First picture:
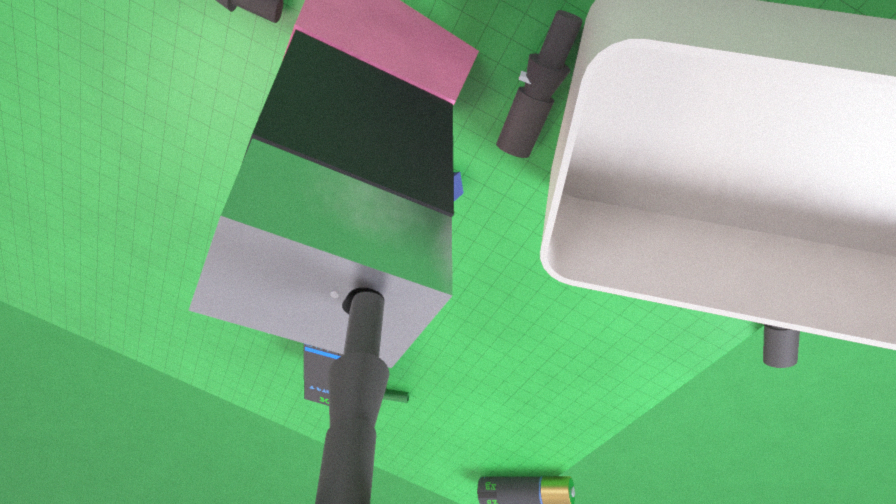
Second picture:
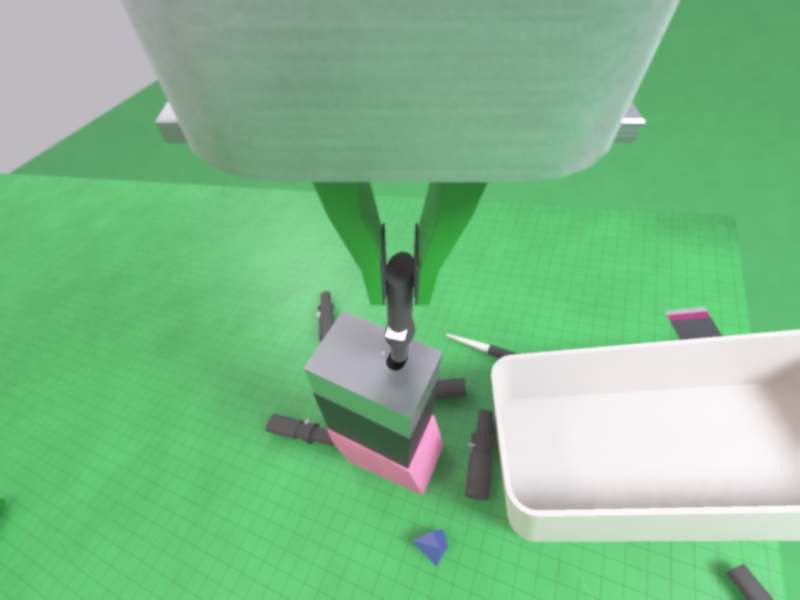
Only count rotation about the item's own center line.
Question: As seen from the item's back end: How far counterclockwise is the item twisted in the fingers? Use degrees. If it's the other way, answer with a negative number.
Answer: -13
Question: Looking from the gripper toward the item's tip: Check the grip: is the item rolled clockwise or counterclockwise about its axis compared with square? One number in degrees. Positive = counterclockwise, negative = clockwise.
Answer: -13
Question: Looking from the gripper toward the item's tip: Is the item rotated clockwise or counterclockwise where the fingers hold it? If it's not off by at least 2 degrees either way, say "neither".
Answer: clockwise
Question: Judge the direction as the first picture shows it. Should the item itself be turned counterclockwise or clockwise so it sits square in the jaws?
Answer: counterclockwise
